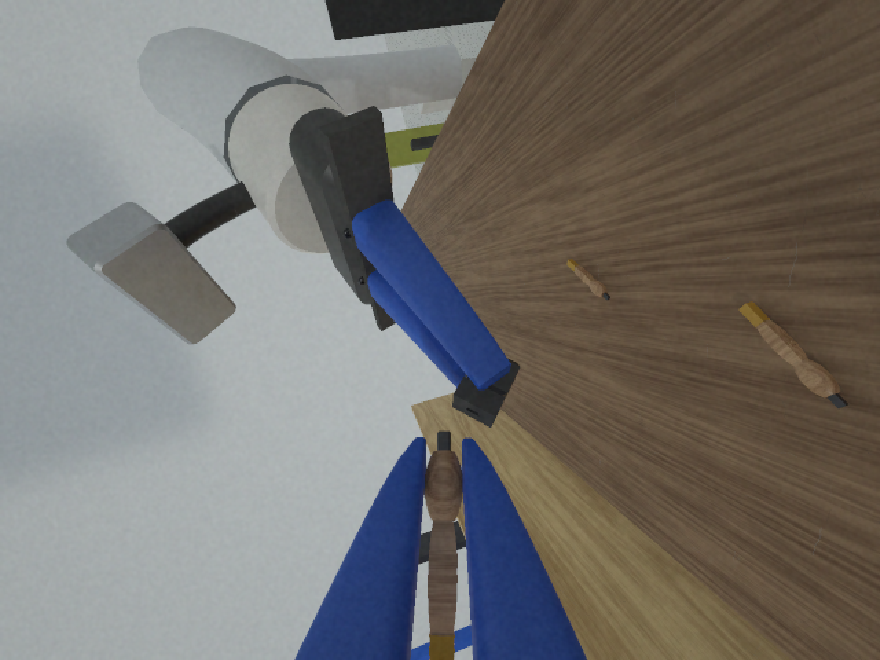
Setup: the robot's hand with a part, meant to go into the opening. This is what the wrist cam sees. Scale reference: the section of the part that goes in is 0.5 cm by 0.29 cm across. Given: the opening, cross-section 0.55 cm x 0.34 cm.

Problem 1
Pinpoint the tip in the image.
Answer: (444, 431)
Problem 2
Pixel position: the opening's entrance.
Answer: (472, 411)
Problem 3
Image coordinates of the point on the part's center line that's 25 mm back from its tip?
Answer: (443, 507)
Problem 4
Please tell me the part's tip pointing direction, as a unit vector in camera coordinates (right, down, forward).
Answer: [0.02, -0.87, 0.49]
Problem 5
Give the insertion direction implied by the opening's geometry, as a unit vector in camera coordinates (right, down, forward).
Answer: [0.49, -0.76, 0.43]
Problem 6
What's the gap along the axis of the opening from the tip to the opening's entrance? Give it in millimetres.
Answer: 12.1 mm
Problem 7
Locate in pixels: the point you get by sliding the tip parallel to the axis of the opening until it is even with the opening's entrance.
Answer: (459, 403)
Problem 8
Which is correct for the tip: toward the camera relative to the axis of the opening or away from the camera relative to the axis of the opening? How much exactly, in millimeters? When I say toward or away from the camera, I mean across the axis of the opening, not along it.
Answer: 0.9 mm toward
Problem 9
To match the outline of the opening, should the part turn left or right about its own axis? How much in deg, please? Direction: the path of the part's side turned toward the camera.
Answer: Unclear from this view: probably between 36 degrees left and 10 degrees right. A closer look or another angle would help.
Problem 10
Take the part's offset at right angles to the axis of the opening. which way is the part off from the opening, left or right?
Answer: left
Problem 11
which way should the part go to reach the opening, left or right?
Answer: right
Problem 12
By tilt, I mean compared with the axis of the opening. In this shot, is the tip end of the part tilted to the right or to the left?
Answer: It's tilted to the left.
